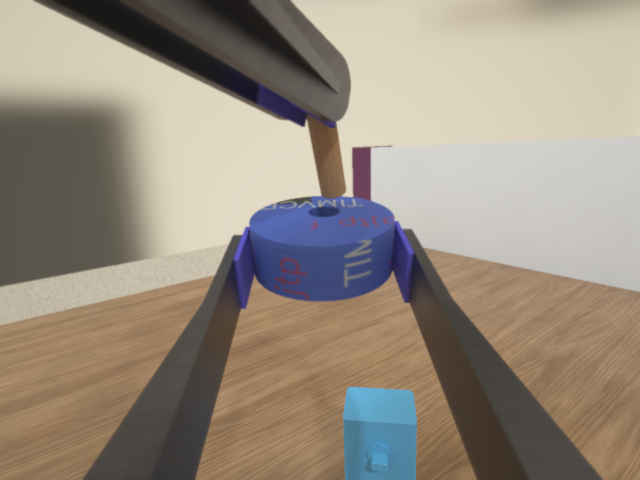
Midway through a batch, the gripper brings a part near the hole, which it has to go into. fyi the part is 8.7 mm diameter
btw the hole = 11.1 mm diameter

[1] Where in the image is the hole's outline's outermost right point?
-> (340, 211)
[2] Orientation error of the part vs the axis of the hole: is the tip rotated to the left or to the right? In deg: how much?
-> 8 degrees right
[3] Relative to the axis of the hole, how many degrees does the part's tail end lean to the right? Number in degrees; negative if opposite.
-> -8
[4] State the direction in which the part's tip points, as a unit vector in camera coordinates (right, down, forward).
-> [0.17, 0.79, 0.59]
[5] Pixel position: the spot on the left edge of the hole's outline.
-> (308, 212)
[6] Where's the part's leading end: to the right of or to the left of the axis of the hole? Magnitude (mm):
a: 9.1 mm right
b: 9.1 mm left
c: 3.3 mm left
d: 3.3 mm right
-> d
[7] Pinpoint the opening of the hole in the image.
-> (324, 211)
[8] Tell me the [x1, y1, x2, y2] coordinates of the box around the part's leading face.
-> [322, 186, 345, 198]
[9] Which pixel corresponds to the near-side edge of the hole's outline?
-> (324, 217)
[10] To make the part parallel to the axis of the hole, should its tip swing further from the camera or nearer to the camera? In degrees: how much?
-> 14 degrees nearer
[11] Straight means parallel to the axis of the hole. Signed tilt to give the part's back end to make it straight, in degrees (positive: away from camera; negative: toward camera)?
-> +14°
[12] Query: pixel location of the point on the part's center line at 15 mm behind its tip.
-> (326, 151)
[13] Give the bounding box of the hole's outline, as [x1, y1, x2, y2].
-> [308, 206, 340, 217]
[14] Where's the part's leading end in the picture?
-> (333, 192)
